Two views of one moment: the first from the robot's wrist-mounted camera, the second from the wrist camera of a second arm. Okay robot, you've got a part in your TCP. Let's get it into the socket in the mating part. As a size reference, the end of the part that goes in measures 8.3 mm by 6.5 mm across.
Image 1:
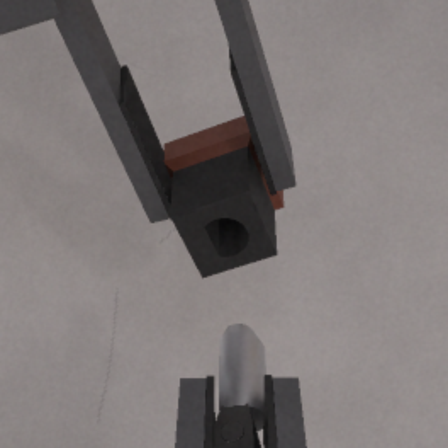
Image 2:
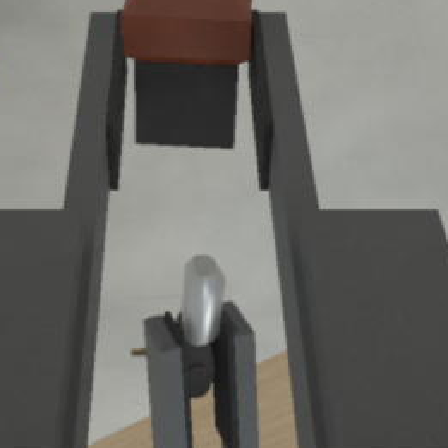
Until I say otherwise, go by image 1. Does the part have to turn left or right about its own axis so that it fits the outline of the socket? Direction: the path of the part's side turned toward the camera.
left
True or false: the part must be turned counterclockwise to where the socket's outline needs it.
True
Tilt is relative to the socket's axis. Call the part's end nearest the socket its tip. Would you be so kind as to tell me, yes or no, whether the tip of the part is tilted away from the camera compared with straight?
No
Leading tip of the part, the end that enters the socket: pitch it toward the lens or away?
Away
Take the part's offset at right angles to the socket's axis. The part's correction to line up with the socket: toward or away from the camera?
Away
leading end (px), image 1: (238, 333)
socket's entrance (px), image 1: (224, 237)
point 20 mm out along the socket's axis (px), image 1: (224, 313)
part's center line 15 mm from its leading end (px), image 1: (239, 413)
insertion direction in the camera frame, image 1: [-0.01, -0.75, 0.67]
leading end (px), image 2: (202, 265)
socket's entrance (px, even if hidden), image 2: (188, 121)
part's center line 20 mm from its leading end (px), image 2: (194, 338)
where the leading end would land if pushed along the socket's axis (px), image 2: (206, 127)
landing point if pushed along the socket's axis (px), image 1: (236, 227)
